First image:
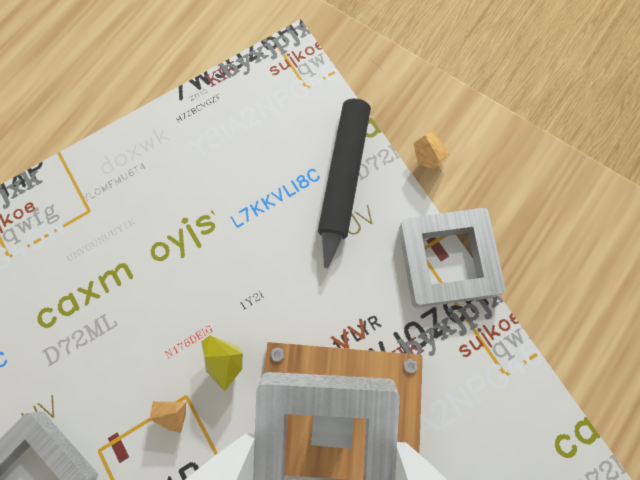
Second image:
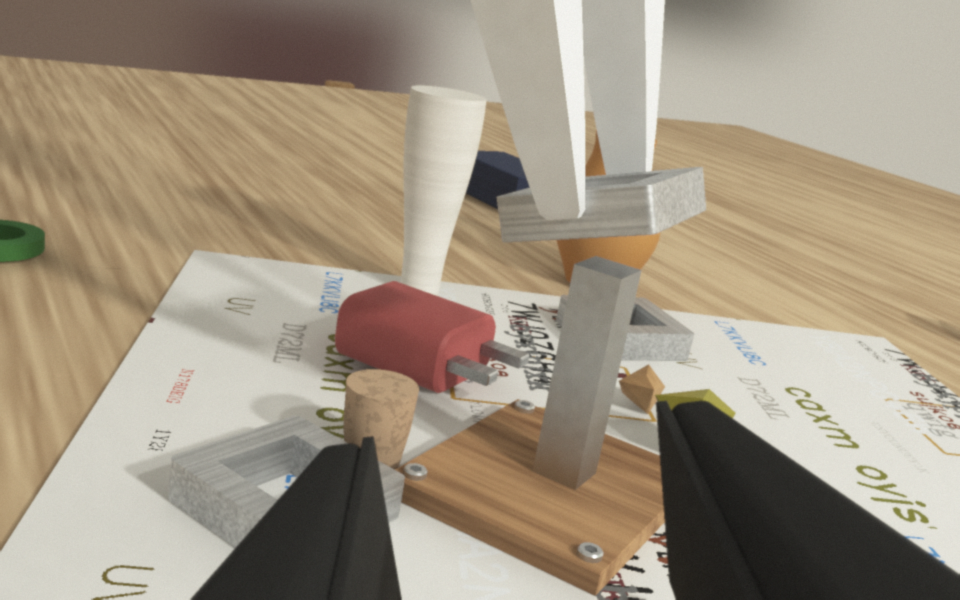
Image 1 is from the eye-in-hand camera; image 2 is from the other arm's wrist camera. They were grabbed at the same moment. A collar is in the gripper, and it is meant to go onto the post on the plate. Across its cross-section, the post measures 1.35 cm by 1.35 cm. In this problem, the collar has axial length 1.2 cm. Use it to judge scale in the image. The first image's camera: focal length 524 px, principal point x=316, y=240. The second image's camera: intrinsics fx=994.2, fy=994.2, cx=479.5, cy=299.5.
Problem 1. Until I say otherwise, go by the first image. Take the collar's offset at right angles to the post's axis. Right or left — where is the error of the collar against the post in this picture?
Left

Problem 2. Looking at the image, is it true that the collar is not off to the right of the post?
Yes

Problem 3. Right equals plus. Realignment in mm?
2.3 mm

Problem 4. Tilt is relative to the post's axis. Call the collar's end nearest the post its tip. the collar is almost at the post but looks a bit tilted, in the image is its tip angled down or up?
its tip is angled up.

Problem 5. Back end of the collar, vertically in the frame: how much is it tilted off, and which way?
18°, down

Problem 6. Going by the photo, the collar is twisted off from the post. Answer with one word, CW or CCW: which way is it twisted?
CCW

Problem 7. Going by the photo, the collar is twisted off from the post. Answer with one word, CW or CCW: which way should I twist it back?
CW

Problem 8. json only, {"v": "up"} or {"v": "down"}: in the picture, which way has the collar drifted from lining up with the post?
{"v": "down"}
